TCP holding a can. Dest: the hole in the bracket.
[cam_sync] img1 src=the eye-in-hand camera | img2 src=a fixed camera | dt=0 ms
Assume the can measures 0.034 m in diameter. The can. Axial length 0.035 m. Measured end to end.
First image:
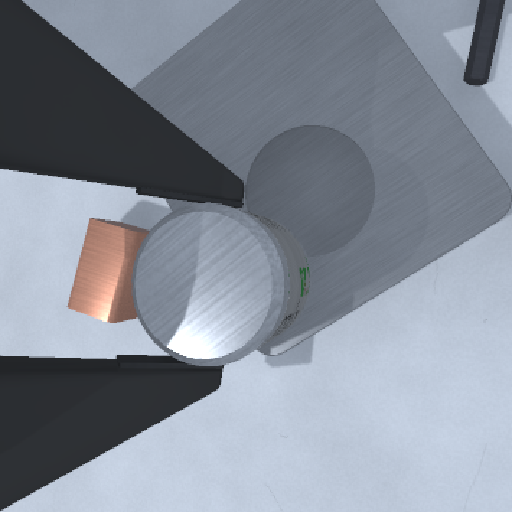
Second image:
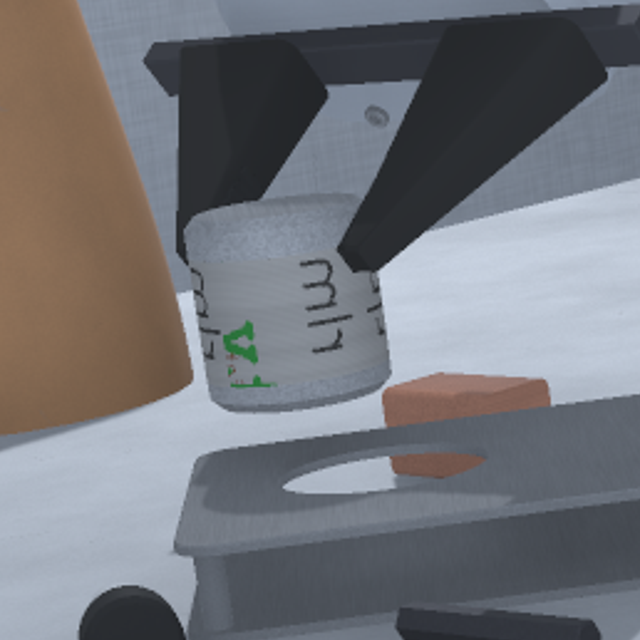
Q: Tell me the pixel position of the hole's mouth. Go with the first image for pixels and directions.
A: [307, 190]
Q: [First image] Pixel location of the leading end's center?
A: [251, 278]
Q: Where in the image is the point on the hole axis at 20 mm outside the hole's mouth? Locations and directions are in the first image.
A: [293, 180]
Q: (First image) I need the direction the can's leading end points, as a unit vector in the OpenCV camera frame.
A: [0.24, 0.02, 0.97]
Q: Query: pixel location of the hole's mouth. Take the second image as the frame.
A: [383, 467]
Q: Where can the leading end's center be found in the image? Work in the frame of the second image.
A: [302, 395]
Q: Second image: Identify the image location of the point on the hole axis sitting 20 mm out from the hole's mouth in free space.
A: [367, 357]
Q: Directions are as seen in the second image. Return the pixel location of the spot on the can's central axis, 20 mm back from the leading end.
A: [286, 288]
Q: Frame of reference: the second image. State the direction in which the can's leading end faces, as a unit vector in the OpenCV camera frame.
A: [0.12, 0.95, 0.30]
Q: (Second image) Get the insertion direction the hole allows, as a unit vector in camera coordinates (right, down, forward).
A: [0.12, 0.95, 0.30]
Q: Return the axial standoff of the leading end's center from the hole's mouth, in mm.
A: 10.5
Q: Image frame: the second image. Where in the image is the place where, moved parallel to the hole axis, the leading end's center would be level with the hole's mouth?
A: [310, 450]
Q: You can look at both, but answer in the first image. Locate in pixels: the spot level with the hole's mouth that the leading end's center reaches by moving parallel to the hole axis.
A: [262, 276]
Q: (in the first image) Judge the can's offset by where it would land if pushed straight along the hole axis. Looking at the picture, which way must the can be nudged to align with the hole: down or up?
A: Up
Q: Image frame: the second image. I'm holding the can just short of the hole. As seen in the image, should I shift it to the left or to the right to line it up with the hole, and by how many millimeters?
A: To the right, 12.6 mm
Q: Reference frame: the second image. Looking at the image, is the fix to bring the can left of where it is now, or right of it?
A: The fix is to bring it right.
